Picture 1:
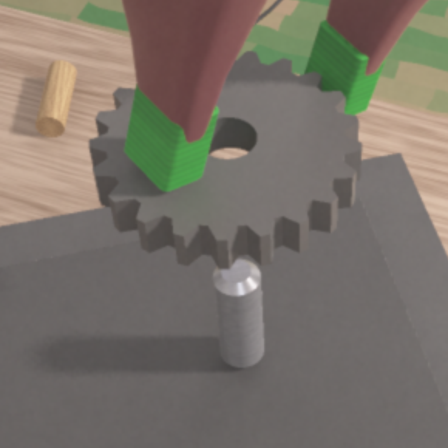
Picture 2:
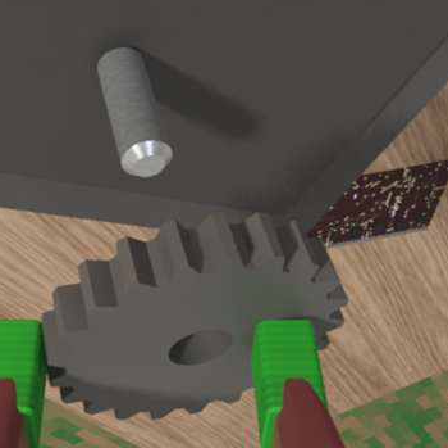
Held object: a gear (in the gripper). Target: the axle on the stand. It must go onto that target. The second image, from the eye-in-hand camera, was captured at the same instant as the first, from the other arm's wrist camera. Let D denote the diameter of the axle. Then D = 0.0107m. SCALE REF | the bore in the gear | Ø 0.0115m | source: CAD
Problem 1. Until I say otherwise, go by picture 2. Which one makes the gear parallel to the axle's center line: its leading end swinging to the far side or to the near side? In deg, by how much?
0.1 degrees to the near side
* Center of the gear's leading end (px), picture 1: [230, 168]
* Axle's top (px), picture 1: [236, 271]
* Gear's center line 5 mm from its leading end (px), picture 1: [228, 150]
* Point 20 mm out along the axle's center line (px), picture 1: [231, 211]
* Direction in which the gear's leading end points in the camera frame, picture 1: [-0.08, 0.62, 0.78]
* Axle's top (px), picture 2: [149, 166]
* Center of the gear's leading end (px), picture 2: [188, 304]
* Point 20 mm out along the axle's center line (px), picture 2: [172, 246]
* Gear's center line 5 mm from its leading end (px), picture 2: [195, 329]
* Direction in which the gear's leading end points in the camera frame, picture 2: [-0.22, -0.72, 0.66]
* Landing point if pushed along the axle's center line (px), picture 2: [148, 165]
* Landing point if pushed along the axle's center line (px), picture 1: [237, 271]
